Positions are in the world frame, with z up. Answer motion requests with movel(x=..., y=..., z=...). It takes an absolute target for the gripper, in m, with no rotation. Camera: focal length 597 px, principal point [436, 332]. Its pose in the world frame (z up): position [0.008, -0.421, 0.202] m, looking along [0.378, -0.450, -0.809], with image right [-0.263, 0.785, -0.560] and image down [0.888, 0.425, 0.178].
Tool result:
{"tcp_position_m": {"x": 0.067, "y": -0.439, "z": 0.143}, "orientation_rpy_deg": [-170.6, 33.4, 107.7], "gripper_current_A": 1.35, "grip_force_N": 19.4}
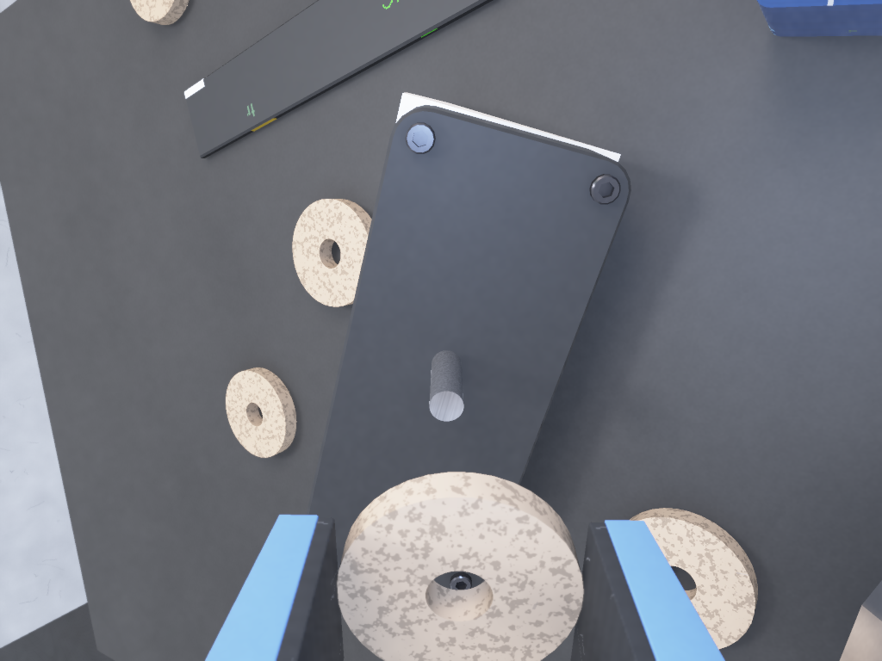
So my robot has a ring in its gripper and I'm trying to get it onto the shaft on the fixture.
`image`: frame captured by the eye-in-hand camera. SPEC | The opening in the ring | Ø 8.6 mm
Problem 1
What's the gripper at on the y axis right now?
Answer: -0.439 m

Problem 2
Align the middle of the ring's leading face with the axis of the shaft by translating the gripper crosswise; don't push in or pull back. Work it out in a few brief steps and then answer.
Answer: Now at {"x": 0.067, "y": -0.439, "z": 0.143}
Move by {"x": -0.005, "y": -0.003, "z": 0.002}
x: 0.067 - 0.005 = 0.062
y: -0.439 - 0.003 = -0.442
z: 0.143 + 0.002 = 0.145
Answer: movel(x=0.062, y=-0.442, z=0.145)

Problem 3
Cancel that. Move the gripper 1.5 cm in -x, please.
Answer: movel(x=0.052, y=-0.439, z=0.143)
